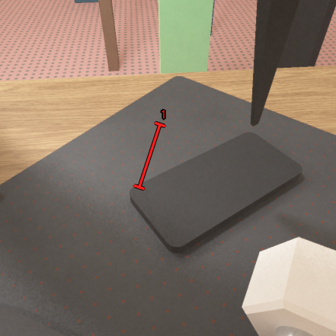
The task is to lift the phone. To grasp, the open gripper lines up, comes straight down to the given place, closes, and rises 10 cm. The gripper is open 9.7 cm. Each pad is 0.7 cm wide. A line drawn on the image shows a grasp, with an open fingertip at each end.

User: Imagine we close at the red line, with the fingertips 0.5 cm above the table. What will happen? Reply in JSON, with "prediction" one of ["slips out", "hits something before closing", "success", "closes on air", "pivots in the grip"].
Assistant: {"prediction": "hits something before closing"}
